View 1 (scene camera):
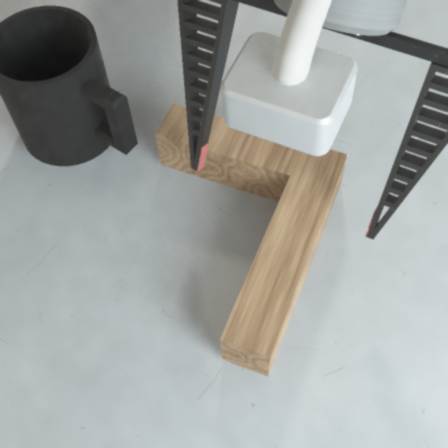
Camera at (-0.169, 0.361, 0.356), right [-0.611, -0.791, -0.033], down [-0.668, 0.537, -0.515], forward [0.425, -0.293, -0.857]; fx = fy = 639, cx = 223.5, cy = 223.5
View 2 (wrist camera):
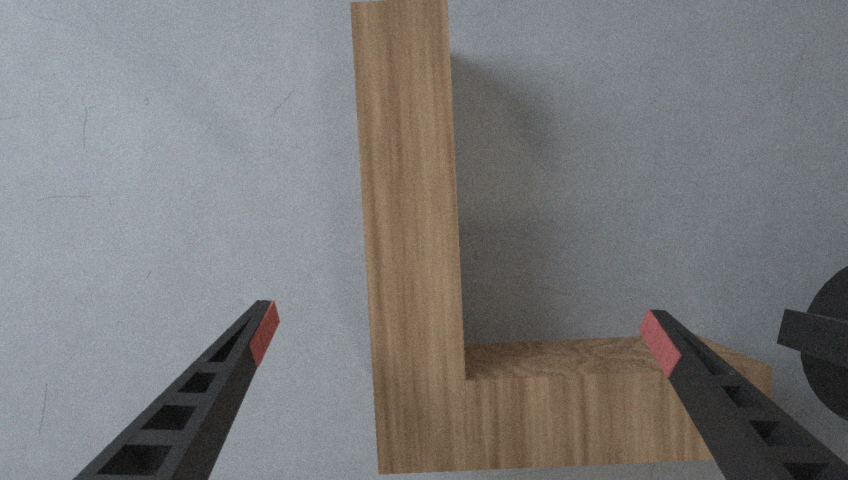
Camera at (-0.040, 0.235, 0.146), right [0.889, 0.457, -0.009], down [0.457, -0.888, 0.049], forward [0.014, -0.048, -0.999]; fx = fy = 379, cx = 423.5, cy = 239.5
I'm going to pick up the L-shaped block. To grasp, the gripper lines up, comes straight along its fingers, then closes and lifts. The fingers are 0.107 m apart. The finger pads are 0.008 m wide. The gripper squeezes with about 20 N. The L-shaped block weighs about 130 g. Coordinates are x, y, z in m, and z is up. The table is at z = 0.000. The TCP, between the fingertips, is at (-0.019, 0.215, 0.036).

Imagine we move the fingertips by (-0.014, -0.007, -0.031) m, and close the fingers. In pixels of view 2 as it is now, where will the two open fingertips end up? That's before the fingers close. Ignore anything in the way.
(268, 291) and (554, 298)

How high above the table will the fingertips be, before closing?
0.006 m

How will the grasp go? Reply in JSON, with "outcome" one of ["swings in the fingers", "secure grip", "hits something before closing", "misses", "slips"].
{"outcome": "hits something before closing"}

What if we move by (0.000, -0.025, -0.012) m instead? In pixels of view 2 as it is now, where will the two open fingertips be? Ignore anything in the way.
(257, 371) and (584, 379)
